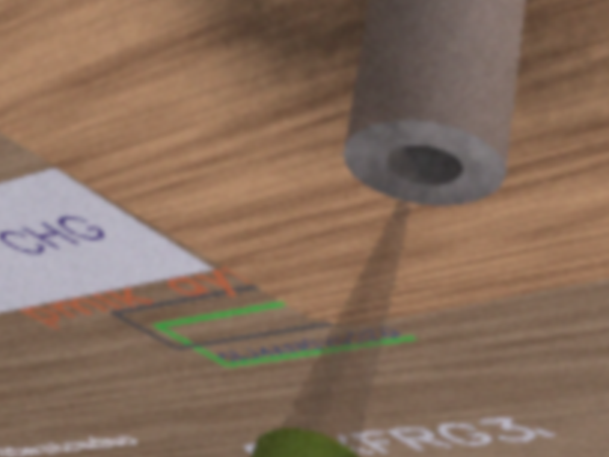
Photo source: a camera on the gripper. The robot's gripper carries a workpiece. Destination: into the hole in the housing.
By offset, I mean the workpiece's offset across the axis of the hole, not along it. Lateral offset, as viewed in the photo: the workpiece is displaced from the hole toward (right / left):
Left
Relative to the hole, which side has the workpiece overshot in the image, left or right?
Left
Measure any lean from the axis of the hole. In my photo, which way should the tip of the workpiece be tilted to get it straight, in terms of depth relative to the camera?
Toward the camera
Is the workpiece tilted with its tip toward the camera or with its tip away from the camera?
It's tilted 8° with its tip away from the camera.
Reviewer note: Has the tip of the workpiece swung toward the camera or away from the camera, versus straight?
The tip has swung 8° away from the camera.
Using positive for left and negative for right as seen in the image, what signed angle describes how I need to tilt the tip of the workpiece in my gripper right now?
9°
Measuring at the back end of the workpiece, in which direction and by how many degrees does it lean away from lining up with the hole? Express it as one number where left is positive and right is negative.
+9°
